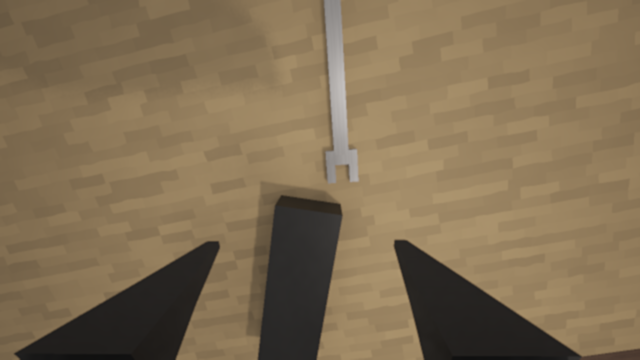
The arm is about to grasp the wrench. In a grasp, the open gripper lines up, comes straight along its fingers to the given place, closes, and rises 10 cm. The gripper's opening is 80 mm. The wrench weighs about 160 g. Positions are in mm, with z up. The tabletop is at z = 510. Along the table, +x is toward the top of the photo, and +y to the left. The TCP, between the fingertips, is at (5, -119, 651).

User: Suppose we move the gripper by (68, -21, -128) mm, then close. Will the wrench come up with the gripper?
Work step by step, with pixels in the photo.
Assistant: Open fingertips: (295, 106) and (385, 104)
Their height above the table: 13 mm
Way in: clear.
Between the pads: nothing. They close 5 mm short of it.
Answer: No
